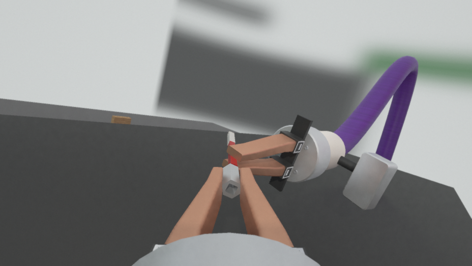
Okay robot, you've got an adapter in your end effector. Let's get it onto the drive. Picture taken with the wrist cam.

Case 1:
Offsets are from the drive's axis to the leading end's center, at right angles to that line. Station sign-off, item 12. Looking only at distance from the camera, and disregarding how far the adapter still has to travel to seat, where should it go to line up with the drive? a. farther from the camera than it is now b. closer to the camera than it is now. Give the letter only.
a
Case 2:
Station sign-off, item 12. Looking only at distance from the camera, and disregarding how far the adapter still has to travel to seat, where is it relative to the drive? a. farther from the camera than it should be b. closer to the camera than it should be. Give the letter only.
b
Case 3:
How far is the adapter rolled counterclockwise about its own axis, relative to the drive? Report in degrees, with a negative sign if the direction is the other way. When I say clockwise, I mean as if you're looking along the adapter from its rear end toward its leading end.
-5
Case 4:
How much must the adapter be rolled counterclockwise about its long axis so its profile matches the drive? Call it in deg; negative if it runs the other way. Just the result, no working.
5
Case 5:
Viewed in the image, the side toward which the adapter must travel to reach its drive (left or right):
Right
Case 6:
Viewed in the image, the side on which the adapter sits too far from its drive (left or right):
Left
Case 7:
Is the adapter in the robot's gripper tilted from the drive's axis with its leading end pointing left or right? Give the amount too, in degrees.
0°
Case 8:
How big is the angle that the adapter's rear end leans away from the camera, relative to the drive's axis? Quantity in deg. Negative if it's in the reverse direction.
0
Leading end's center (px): (230, 171)
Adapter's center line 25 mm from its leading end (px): (231, 186)
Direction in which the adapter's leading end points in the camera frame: [-0.04, -0.25, 0.97]
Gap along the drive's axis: 16.6 mm
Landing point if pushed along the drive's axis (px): (230, 163)
